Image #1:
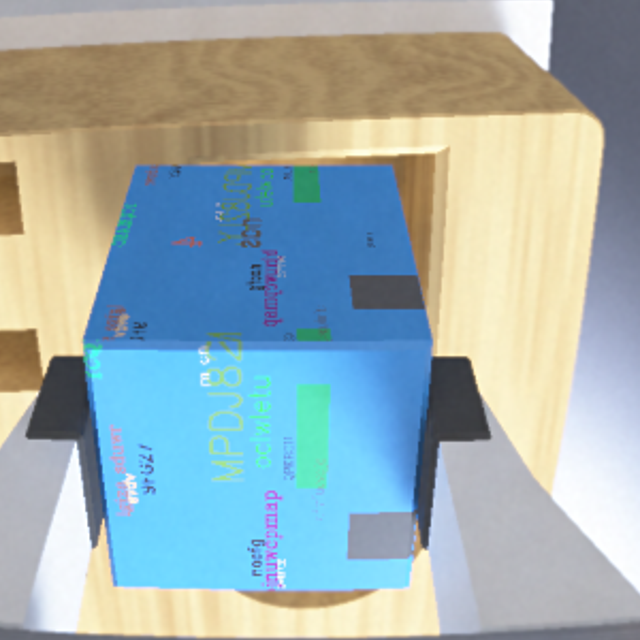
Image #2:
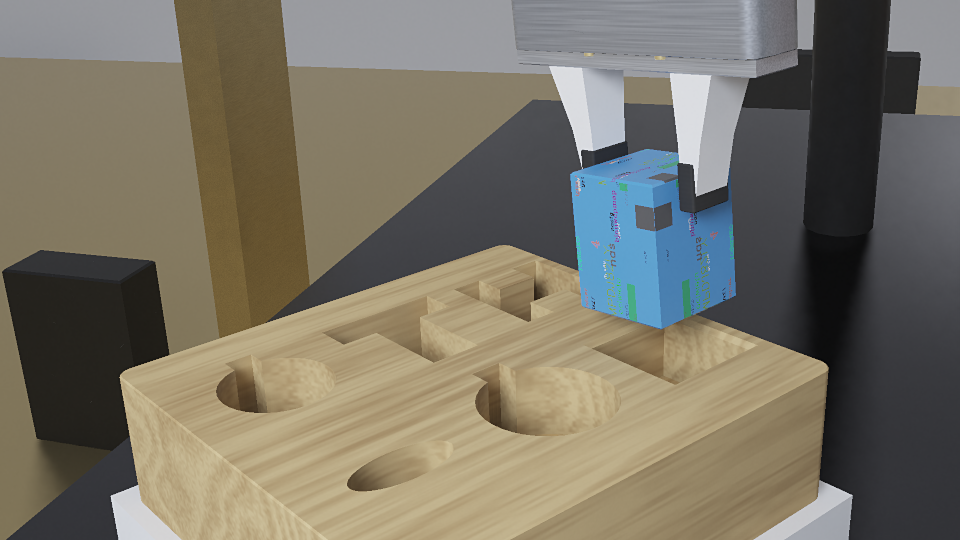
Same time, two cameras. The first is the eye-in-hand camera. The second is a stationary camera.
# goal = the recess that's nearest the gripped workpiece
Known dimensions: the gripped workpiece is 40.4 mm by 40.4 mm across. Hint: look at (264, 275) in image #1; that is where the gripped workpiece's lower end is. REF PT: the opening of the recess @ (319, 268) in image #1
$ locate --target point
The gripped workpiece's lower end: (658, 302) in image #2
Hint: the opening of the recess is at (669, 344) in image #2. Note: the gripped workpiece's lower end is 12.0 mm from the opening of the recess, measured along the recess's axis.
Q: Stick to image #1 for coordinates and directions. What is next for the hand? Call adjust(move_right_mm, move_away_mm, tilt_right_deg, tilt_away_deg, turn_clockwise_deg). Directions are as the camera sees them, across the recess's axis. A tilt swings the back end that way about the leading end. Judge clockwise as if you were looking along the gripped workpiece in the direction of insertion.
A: adjust(9.6, 7.5, 5, 0, -1)
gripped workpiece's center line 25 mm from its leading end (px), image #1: (262, 358)
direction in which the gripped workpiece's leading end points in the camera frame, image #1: [0.00, -0.43, 0.90]
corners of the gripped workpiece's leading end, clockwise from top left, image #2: (585, 307), (655, 278), (732, 297), (661, 329)
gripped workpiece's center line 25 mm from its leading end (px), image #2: (654, 239)
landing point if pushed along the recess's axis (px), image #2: (657, 331)
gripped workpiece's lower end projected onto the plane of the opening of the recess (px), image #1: (259, 243)
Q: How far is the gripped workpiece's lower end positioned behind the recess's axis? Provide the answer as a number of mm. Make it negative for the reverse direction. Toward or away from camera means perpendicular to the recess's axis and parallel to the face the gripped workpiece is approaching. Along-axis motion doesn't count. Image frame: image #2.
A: 11.3
